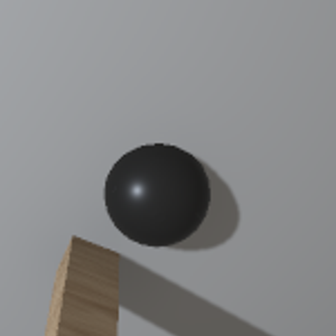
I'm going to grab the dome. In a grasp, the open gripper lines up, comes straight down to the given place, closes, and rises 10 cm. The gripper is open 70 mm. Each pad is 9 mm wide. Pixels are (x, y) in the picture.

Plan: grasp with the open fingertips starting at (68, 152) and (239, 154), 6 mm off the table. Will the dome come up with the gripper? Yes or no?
No
